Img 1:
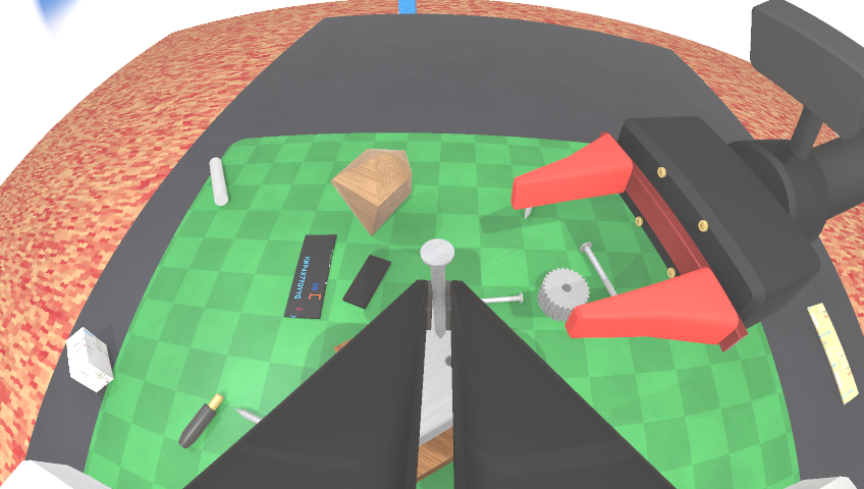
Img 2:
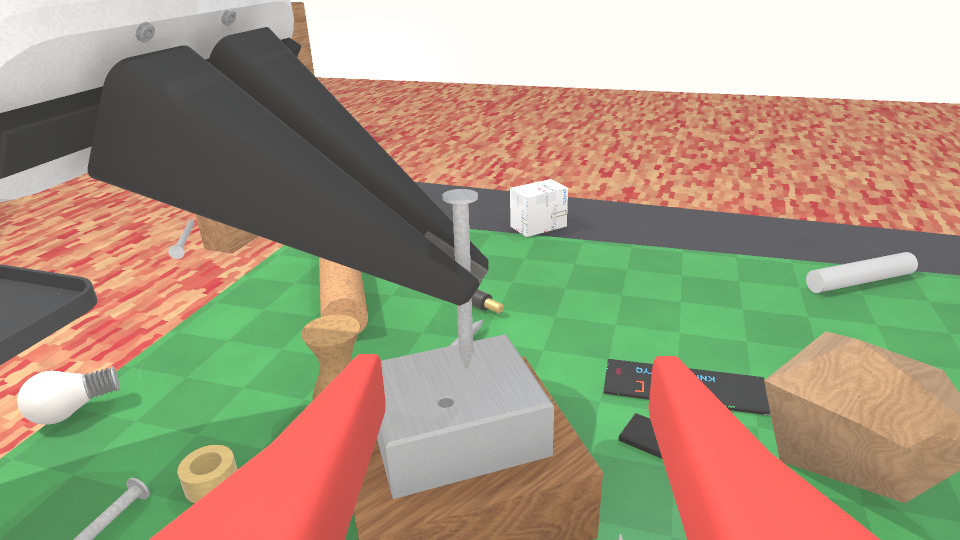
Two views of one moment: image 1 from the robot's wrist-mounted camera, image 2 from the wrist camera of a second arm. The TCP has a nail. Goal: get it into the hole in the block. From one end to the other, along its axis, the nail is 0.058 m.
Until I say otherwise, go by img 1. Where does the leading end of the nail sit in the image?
(440, 338)
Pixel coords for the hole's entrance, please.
(451, 360)
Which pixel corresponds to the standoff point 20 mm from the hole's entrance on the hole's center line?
(453, 341)
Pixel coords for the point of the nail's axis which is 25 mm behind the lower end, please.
(439, 308)
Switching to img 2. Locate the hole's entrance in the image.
(445, 401)
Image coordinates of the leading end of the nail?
(466, 369)
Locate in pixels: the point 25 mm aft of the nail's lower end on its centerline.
(464, 300)
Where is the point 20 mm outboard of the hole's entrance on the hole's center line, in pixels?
(442, 350)
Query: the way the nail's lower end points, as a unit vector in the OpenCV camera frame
[0.02, 0.90, 0.44]
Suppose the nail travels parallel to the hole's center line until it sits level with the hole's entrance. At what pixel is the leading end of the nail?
(468, 395)
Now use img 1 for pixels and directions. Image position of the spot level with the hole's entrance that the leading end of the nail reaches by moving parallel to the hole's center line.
(440, 347)
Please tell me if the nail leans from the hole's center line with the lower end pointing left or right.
right
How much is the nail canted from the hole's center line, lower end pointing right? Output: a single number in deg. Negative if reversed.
2
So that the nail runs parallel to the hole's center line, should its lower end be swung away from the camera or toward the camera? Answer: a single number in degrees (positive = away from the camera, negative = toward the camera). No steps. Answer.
0
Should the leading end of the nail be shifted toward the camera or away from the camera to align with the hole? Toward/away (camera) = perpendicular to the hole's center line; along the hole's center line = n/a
toward
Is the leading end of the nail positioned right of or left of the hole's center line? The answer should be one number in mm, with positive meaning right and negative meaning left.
-5.0
